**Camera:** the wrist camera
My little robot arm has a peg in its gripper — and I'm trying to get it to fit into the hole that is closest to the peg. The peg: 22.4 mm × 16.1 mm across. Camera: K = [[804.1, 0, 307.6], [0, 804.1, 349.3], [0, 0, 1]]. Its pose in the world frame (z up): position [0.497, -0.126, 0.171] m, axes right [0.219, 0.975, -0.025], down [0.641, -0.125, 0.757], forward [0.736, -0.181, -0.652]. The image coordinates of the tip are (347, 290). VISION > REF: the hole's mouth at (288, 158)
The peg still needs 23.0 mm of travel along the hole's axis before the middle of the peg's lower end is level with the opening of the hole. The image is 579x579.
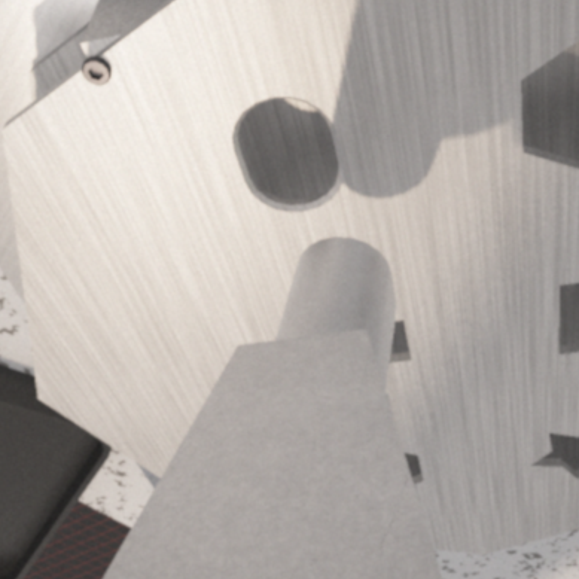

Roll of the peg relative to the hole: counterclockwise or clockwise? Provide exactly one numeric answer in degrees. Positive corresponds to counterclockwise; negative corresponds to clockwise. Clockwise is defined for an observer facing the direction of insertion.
-1.1
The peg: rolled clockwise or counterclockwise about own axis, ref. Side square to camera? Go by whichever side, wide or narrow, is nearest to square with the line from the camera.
counterclockwise
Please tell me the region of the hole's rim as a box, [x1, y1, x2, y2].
[237, 101, 338, 208]
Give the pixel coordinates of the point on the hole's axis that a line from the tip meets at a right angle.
(283, 244)
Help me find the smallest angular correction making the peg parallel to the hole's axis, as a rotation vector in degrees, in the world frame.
[-7, 6, 0]
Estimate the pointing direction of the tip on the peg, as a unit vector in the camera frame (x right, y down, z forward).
[0.17, -0.70, 0.69]
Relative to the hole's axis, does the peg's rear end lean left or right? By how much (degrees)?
left, 8.4°
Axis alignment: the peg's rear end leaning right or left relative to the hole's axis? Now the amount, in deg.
left, 8.4°
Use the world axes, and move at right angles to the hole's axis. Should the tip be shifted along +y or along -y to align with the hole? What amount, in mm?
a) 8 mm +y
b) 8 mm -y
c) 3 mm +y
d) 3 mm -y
b
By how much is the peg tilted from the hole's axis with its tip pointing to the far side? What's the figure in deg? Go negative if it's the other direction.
3.9
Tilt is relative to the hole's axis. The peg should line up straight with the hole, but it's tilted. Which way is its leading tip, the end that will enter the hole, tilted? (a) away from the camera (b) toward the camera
a
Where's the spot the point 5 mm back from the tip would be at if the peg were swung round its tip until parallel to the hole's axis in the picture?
(347, 311)
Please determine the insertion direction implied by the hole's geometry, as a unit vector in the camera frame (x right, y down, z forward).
[0.02, -0.76, 0.65]
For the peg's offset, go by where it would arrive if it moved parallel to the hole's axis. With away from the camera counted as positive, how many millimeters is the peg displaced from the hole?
10 mm
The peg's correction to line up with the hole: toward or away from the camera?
Toward
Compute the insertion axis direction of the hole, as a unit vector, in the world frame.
[0.00, 0.00, -1.00]
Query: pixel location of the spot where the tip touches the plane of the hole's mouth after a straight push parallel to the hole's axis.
(346, 203)
